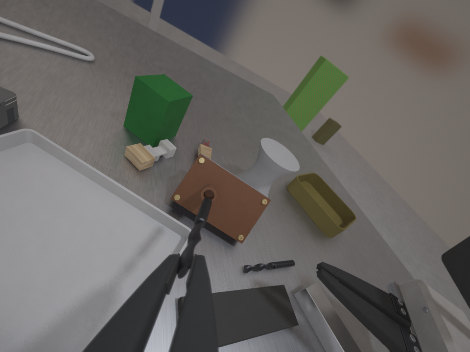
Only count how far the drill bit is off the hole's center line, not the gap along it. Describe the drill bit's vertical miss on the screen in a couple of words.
Too far down

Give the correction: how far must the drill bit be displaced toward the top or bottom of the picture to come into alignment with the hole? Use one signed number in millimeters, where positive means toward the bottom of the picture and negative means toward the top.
-2.2 mm

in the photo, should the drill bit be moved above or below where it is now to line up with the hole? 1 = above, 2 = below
1

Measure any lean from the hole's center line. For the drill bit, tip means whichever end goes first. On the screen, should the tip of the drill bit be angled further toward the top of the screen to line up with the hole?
No

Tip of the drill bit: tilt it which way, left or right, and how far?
5.2° to the left

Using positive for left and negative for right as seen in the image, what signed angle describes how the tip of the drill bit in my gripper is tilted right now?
-5.2°
